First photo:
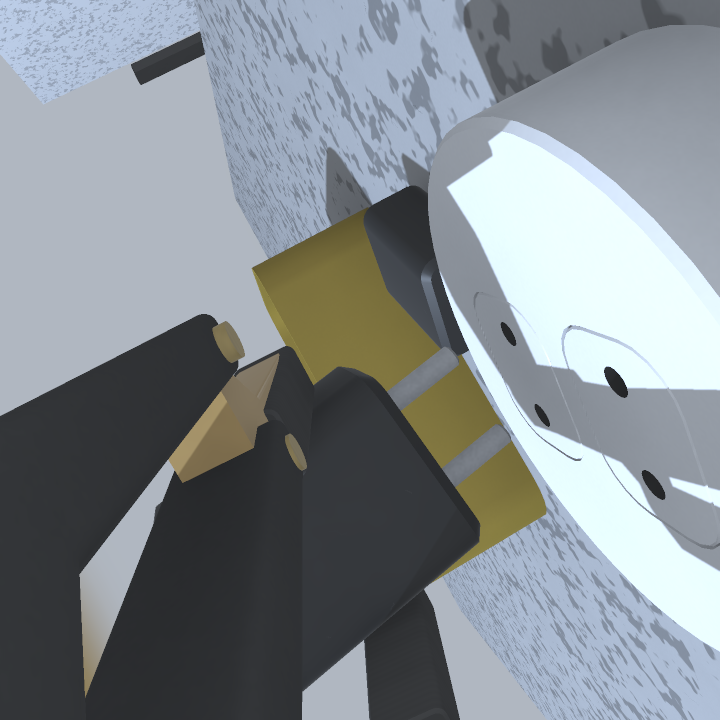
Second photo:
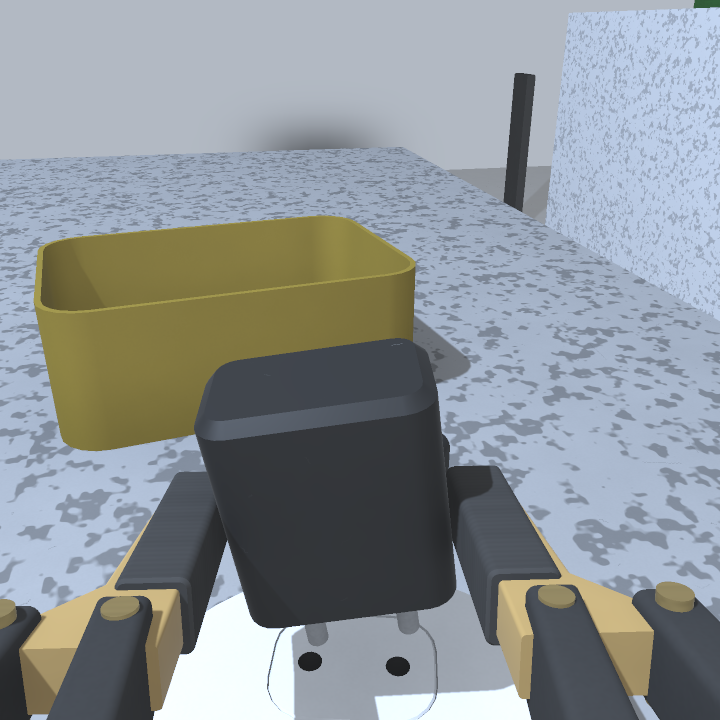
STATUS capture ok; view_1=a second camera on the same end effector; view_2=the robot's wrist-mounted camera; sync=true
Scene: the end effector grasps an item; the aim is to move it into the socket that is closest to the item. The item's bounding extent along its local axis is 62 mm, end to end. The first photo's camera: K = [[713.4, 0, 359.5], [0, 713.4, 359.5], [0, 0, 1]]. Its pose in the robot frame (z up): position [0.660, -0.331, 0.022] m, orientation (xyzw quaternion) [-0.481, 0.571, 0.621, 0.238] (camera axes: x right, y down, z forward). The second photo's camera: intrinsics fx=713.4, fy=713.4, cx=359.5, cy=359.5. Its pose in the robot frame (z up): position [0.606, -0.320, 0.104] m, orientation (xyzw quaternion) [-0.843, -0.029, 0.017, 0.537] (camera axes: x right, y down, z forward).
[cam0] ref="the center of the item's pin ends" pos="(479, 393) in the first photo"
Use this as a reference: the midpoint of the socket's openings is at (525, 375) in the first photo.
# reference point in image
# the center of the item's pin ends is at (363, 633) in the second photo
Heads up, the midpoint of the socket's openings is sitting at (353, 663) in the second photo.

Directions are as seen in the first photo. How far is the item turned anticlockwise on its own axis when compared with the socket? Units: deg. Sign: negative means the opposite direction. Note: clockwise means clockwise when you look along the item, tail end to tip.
+6

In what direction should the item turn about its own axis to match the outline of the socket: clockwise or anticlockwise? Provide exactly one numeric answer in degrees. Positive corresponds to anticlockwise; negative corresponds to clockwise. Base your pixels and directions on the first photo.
-6

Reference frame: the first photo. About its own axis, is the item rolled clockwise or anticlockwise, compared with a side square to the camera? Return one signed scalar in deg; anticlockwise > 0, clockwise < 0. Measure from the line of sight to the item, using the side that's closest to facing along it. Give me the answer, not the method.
-23

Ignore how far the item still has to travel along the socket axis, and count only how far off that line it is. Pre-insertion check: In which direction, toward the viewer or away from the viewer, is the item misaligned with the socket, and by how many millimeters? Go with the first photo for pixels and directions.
Toward the viewer, 2 mm

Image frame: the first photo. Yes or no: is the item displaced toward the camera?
Yes

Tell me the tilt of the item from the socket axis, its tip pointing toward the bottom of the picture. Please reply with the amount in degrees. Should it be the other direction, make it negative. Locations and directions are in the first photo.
-9

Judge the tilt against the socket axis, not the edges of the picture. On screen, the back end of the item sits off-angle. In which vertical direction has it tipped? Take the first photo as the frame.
Down

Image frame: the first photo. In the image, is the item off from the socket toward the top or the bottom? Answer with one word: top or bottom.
top
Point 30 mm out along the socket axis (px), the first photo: (393, 451)
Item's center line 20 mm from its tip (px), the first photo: (398, 458)
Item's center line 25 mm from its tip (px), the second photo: (346, 544)
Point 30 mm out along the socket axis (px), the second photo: (353, 553)
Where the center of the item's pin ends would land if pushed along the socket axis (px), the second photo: (363, 669)
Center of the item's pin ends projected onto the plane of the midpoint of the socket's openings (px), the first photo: (524, 367)
